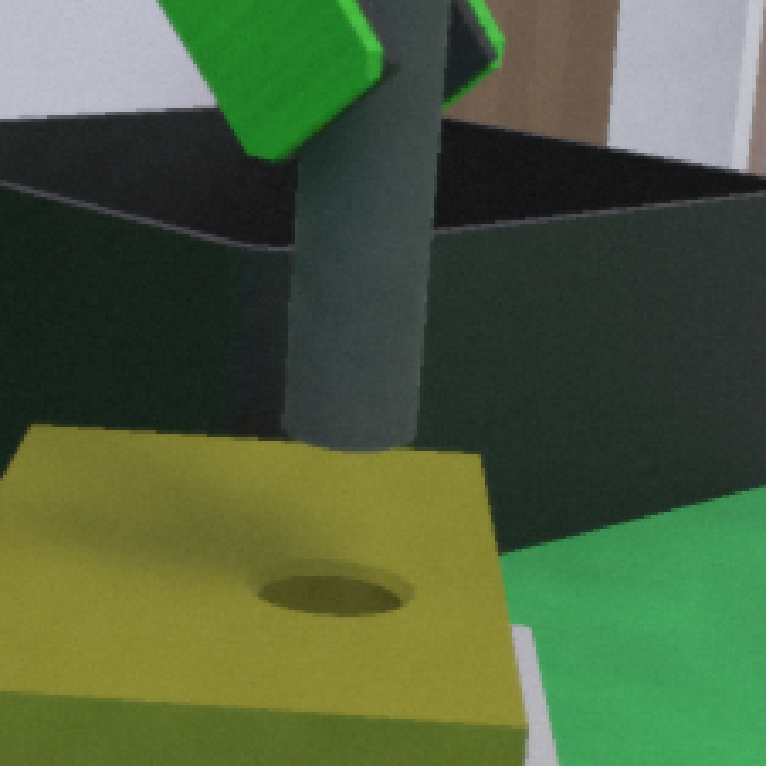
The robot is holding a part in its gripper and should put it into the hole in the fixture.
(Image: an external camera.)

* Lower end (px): [349, 428]
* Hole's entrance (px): [330, 586]
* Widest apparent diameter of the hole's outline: 144 px
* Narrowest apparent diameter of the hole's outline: 47 px
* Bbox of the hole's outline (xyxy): [258, 563, 402, 611]
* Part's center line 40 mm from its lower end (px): [376, 39]
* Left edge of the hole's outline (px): [258, 581]
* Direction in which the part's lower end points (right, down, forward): [-0.06, 0.95, 0.31]
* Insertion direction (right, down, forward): [-0.06, 0.97, 0.22]
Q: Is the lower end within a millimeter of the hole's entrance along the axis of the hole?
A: No
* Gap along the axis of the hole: 16.8 mm
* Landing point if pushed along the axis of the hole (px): [338, 586]
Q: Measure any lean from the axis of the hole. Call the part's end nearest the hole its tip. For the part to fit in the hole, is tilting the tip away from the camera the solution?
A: No
